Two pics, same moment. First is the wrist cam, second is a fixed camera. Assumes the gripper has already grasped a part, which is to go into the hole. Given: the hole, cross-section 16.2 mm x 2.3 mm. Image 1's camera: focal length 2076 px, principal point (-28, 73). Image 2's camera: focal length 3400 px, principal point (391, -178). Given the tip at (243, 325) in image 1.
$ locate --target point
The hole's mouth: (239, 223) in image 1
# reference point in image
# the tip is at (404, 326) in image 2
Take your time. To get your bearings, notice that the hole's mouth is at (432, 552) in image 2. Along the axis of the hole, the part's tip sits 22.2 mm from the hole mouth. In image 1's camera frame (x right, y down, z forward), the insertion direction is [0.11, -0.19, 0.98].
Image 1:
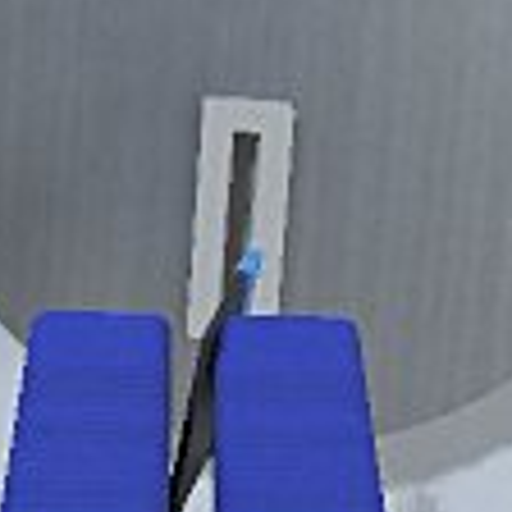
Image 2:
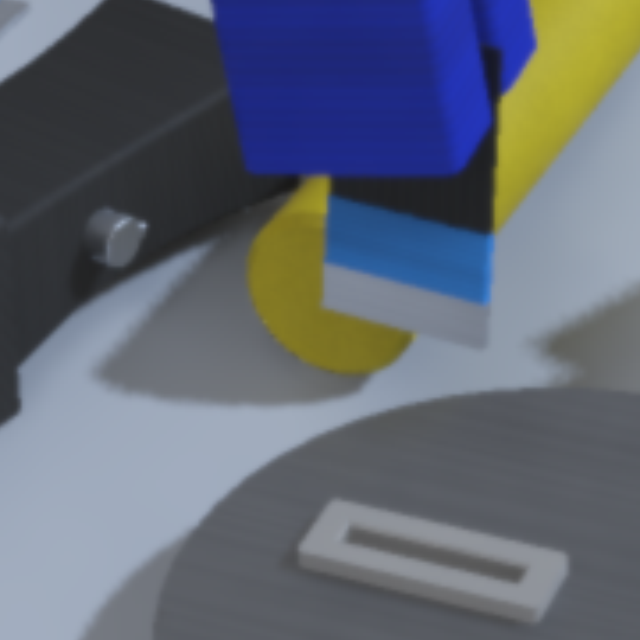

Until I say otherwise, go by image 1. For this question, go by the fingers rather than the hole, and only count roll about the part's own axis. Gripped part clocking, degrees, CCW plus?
-11°
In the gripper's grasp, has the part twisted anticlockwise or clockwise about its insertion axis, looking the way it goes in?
Clockwise
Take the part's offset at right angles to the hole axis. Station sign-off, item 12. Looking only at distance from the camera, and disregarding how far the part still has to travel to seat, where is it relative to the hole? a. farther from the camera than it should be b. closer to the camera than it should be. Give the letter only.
a
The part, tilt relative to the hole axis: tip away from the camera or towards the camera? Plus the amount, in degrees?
1 deg away
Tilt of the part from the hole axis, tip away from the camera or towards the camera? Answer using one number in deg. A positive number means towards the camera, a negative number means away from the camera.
-1
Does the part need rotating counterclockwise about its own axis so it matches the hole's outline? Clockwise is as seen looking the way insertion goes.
Yes
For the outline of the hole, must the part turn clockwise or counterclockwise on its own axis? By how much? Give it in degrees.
8 deg counterclockwise
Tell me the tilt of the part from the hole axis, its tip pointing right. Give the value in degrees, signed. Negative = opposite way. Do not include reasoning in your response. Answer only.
10
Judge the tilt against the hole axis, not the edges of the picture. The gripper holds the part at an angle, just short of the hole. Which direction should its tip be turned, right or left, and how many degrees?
Left, 10 degrees
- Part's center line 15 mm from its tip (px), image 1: (211, 387)
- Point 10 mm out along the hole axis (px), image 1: (242, 254)
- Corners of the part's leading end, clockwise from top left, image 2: (322, 307), (329, 302), (488, 346), (481, 351)
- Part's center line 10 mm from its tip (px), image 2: (409, 213)
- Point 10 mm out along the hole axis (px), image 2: (430, 454)
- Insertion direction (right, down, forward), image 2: [0.02, 0.91, 0.42]
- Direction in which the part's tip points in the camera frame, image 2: [-0.04, 0.96, 0.27]
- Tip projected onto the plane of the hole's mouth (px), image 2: (408, 546)
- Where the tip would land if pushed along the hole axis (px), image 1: (238, 247)
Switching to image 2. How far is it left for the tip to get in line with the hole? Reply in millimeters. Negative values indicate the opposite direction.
-2.1
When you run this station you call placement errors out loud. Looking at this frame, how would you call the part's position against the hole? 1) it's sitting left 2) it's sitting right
1
